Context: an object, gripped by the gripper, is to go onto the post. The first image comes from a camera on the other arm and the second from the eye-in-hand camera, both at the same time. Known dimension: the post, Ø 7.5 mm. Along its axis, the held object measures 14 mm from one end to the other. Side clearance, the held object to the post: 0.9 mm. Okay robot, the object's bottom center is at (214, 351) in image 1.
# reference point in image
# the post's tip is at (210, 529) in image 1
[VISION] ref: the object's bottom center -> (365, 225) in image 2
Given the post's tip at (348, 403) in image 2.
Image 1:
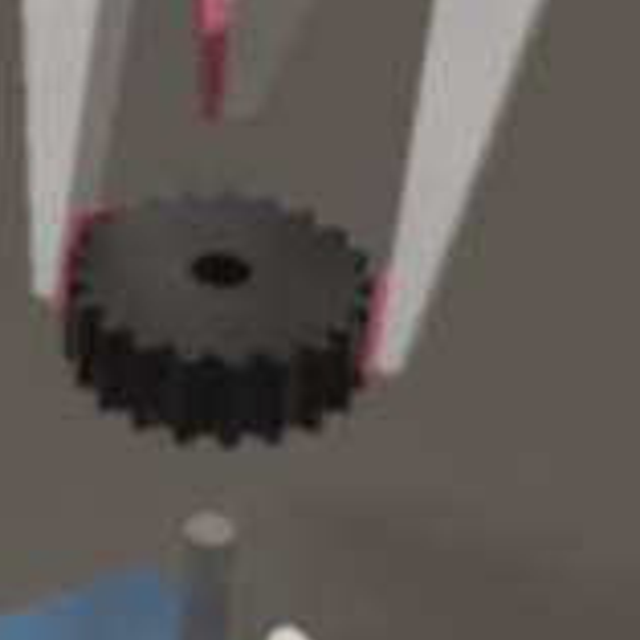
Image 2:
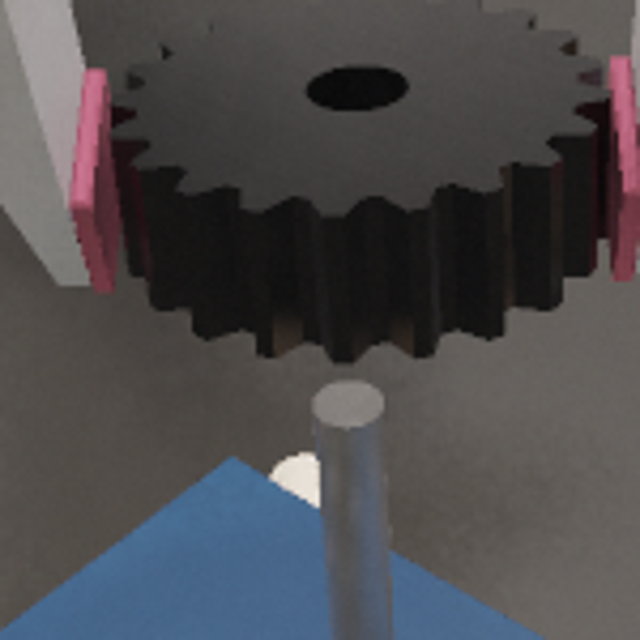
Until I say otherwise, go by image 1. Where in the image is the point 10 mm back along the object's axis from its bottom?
(219, 295)

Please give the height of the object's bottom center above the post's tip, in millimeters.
26.8

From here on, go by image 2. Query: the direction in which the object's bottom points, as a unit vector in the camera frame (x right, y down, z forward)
[0.04, 0.87, 0.50]

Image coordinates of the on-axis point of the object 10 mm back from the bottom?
(359, 130)

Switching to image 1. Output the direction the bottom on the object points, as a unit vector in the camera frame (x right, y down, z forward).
[-0.03, 0.89, 0.45]

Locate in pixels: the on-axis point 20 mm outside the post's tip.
(219, 415)

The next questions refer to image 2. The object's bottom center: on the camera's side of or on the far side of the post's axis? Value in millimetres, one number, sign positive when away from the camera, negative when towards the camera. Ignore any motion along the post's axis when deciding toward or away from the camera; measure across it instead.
-5.8

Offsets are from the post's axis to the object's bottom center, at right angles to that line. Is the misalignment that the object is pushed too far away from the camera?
No

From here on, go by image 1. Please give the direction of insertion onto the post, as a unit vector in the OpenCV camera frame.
[-0.04, 0.93, 0.37]

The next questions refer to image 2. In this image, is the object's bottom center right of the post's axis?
Yes

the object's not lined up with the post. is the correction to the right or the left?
to the left

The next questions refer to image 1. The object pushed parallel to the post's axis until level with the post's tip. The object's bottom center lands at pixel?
(203, 503)

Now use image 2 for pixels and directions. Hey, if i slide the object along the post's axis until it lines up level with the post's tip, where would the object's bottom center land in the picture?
(375, 439)

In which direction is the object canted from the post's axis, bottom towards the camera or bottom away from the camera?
Towards

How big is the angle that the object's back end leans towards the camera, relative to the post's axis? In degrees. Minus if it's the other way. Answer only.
-5

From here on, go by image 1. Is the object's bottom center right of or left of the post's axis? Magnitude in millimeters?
1.4 mm left
